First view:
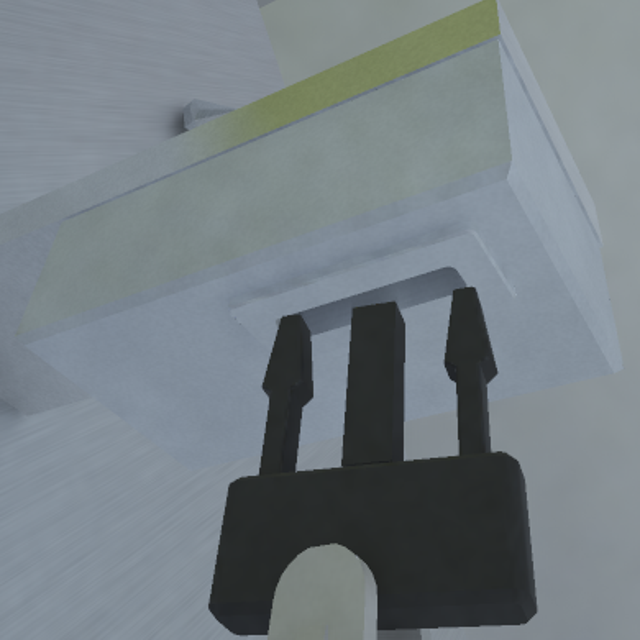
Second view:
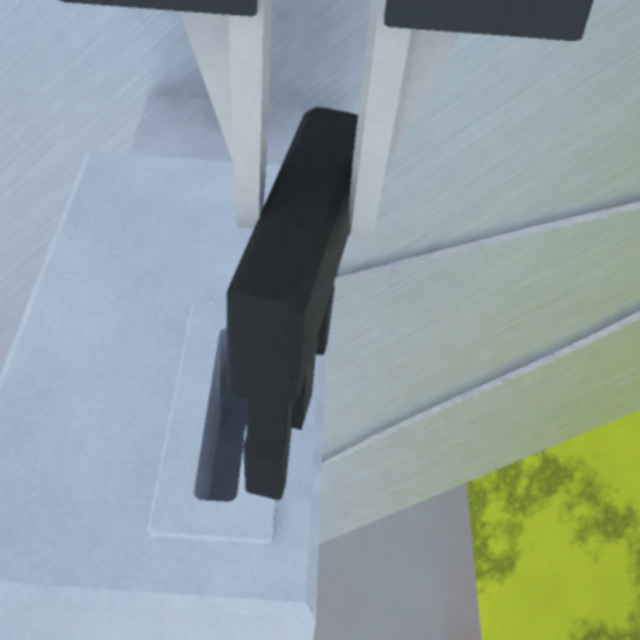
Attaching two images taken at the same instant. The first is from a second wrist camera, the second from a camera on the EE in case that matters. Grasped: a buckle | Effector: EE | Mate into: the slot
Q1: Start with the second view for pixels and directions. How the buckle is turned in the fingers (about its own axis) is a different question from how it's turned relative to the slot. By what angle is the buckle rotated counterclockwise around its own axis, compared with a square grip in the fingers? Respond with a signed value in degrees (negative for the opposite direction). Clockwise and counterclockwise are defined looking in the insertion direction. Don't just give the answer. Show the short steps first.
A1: Across its leading end, its midline runs from (272, 406) to (306, 414)
Square in the fingers, that would run from (271, 409) to (307, 411)
So it's rolled about 11° clockwise
Final answer: -11
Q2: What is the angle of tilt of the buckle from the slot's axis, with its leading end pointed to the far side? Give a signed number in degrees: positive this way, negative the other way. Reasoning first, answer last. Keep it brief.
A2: If it were straight, the buckle would be seen about 35° from end-on
It's seen about 35° from end-on
Its tail end leans 35 - 35 = 0°
Final answer: 0
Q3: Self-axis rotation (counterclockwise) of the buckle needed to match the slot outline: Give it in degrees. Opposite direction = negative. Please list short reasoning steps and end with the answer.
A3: Across its leading end, its midline runs from (272, 406) to (306, 414)
Matched to the slot, that would run from (271, 409) to (307, 411)
So it's rolled about 11° clockwise
Final answer: +11
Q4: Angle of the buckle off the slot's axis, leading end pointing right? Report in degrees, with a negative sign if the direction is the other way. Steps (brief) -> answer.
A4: Leading end at (289, 410)
30 mm back along its center line: (300, 258)
If it were straight, that would be at (300, 258)
The difference has a component of 0.0 px right
At about 8.61 px/mm, that's 0.0 / 8.61 = 0.0 mm
Its tail end leans asin(0.0 / 30) = 0° that way
Final answer: 0
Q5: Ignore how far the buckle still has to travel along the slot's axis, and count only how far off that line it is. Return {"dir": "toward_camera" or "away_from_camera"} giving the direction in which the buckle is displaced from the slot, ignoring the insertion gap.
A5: {"dir": "toward_camera"}
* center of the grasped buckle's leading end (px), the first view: (379, 313)
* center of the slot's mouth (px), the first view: (367, 305)
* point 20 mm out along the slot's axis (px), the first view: (361, 417)
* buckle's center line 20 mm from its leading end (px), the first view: (373, 444)
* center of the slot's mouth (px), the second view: (227, 407)
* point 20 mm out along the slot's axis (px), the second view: (226, 321)
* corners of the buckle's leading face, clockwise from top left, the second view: (296, 333), (328, 341), (281, 501), (243, 491)
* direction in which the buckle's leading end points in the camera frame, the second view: [-0.06, 0.75, 0.66]
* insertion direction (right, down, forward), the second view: [-0.06, 0.75, 0.66]
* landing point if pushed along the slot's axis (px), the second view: (286, 453)
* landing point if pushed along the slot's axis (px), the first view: (381, 254)
